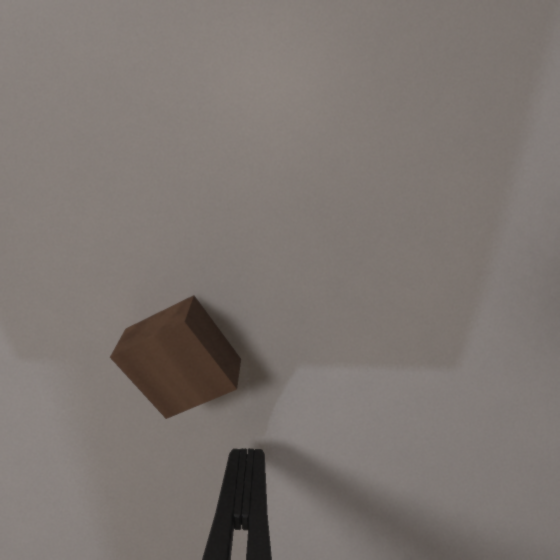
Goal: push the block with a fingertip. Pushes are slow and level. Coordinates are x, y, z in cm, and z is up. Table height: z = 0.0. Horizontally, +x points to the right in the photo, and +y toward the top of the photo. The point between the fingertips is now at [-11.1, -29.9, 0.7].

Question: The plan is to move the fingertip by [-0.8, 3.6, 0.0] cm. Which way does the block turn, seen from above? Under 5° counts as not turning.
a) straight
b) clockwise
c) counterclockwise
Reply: c

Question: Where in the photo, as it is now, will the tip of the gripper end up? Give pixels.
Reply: [210, 351]

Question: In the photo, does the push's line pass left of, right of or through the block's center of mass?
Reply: Right of it

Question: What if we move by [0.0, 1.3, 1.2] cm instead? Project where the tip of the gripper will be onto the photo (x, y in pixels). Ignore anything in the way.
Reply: [242, 459]

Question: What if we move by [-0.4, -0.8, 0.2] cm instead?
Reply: [235, 480]
